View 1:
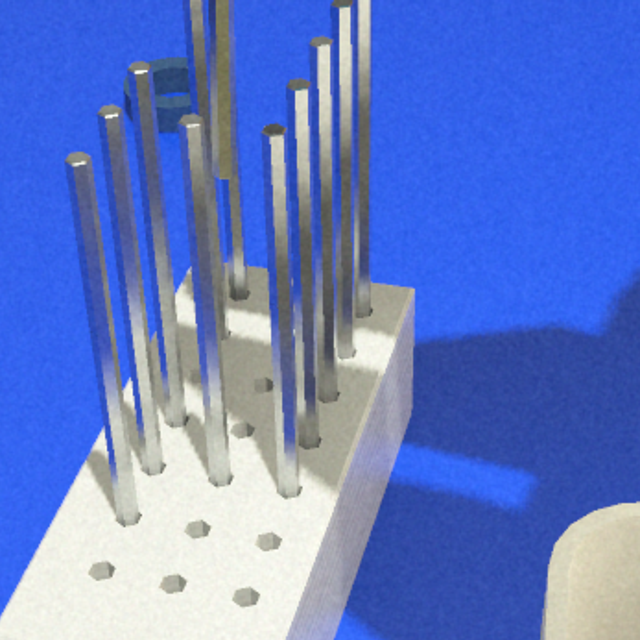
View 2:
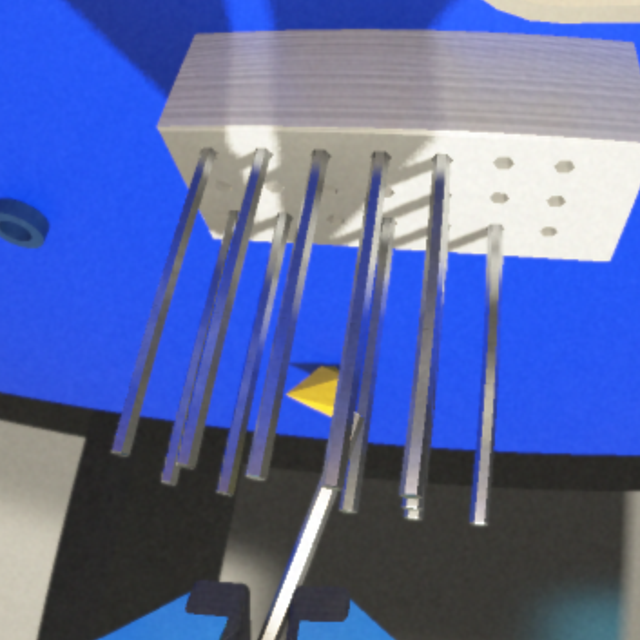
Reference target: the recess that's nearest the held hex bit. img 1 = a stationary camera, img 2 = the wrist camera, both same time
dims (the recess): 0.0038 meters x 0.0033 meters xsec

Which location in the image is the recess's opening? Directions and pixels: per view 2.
[384, 192]

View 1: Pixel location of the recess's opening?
[242, 430]

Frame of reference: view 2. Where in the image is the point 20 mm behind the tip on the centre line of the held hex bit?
[309, 537]

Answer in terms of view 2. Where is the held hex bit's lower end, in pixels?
[355, 414]

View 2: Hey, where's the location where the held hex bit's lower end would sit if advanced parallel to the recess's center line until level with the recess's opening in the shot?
[386, 192]

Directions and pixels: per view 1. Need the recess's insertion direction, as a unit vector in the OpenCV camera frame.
[0.04, 0.70, 0.71]

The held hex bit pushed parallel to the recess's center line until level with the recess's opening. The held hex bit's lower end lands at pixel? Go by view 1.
[242, 431]

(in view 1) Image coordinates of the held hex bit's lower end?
[224, 176]

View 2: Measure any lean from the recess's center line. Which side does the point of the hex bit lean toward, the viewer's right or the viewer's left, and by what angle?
The viewer's right, 11°

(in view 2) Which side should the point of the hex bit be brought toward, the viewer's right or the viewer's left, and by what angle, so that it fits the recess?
The viewer's left, 11°

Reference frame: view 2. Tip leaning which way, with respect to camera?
Toward the camera.

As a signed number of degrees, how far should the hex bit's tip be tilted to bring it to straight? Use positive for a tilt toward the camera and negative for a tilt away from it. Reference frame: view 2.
-3°

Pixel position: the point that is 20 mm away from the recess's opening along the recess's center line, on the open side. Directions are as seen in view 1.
[234, 317]

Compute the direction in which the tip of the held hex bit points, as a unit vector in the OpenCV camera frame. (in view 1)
[0.00, 0.83, 0.55]

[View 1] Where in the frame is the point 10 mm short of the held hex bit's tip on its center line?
[223, 96]

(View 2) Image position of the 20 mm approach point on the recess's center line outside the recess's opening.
[371, 288]
